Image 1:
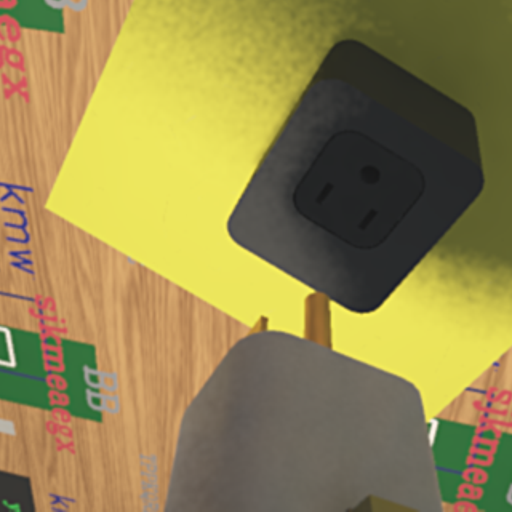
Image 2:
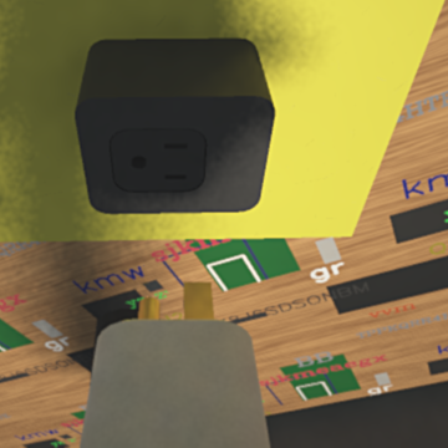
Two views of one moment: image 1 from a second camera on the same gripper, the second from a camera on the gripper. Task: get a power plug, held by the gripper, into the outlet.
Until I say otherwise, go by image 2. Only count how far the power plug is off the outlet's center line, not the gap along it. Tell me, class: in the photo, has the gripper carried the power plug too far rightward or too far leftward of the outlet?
It has carried it too far rightward.
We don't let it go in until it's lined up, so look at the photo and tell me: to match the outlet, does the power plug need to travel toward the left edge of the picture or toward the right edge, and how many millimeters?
Toward the left edge, 4 mm
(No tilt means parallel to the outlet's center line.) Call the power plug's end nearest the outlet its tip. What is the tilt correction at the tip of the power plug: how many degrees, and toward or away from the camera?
12° toward the camera
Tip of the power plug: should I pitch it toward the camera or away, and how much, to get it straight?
Toward, 12°
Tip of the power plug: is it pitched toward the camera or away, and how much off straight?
Away, 12°
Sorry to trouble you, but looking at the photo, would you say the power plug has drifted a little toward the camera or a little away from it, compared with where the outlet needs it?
away
